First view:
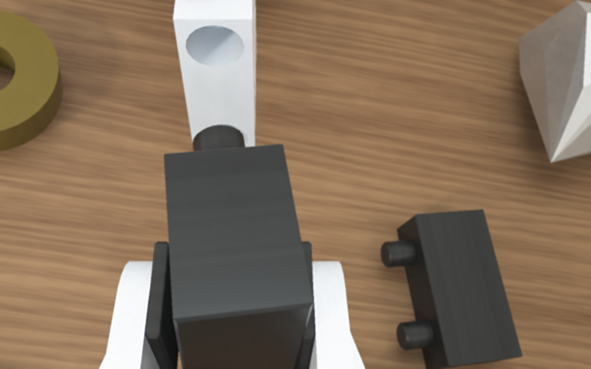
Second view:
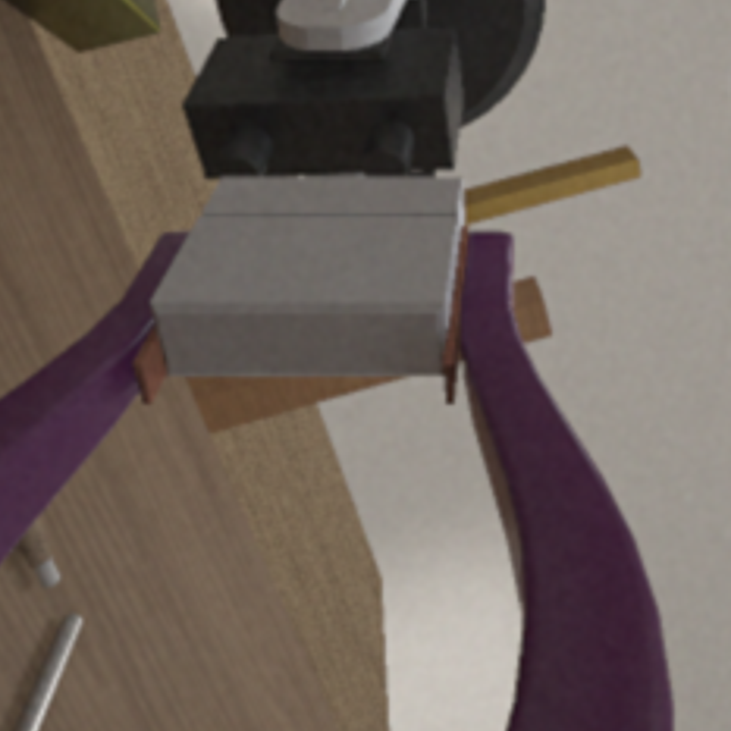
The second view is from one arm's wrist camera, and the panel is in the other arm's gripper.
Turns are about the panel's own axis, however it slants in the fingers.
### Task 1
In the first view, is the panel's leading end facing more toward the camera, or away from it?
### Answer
away

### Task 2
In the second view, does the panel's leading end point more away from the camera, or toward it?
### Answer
toward

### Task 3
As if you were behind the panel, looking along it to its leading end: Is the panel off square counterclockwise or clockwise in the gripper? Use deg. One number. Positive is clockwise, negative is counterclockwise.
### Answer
+3

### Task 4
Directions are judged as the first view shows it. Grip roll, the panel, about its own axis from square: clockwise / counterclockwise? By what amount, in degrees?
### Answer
clockwise, 3°
